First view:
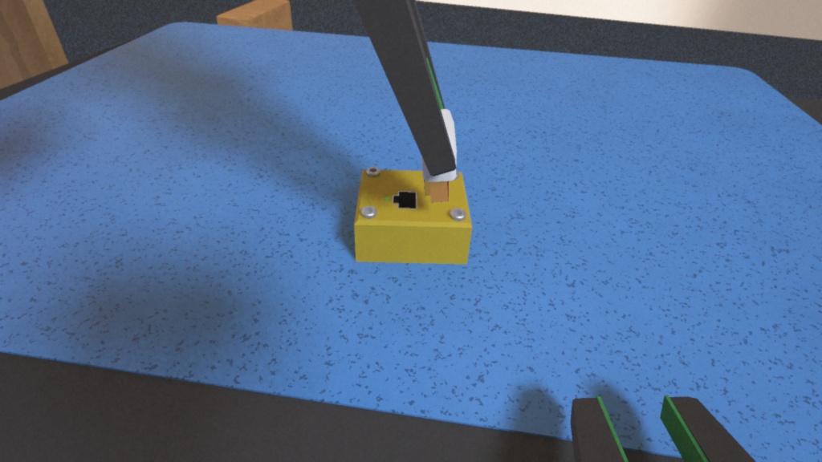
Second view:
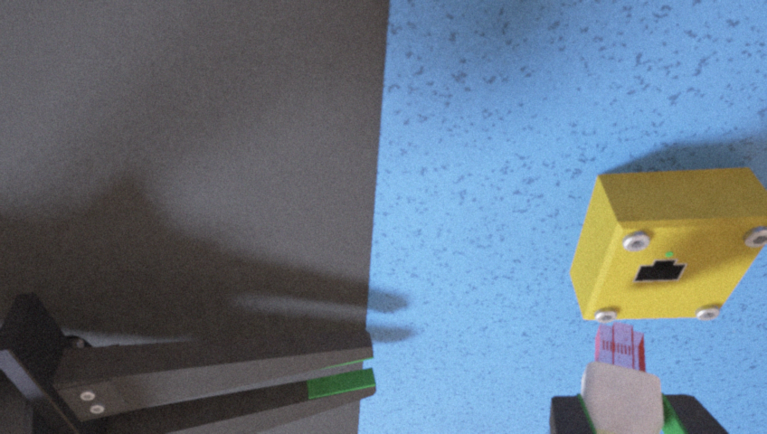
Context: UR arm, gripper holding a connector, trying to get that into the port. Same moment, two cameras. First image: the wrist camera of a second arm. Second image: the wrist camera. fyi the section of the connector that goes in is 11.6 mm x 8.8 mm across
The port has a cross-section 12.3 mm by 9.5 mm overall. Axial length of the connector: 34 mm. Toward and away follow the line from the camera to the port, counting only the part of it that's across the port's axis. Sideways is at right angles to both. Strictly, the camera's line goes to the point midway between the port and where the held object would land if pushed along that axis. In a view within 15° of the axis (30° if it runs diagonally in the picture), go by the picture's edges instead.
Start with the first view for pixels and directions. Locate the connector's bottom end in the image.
(439, 190)
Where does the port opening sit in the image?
(407, 199)
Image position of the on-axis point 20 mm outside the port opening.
(409, 157)
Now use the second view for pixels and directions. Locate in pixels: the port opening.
(659, 272)
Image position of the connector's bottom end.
(618, 334)
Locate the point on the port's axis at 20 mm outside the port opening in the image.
(686, 333)
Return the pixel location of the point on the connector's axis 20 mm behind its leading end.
(619, 394)
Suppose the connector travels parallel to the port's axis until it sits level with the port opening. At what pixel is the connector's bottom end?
(606, 297)
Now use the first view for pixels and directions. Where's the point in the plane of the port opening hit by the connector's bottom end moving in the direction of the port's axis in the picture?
(436, 218)
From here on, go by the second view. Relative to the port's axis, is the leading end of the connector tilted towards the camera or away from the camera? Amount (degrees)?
13 degrees away
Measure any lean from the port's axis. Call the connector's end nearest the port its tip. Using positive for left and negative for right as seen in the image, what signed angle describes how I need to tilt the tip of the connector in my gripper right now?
13°
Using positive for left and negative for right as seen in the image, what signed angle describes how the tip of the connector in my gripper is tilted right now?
-13°
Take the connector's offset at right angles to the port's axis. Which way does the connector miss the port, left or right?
left
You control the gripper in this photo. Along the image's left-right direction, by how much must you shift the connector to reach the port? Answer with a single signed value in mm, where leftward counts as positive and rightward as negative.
-16.3 mm
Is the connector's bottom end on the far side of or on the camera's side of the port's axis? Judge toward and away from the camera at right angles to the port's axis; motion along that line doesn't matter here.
far side
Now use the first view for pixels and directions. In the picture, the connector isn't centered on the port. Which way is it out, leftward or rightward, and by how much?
Rightward, 12.4 mm
